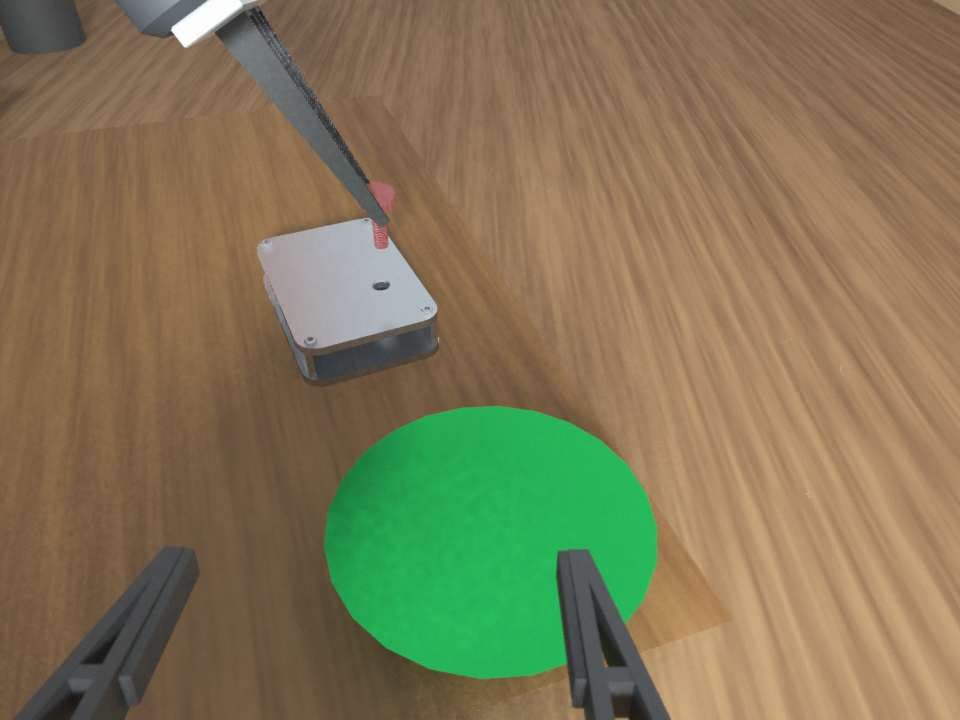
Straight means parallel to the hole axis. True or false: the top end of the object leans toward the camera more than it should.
True

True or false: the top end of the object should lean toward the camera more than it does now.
False

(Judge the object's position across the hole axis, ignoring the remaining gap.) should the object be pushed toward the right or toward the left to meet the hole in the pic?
toward the left

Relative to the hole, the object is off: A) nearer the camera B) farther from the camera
A

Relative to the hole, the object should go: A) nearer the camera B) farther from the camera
B
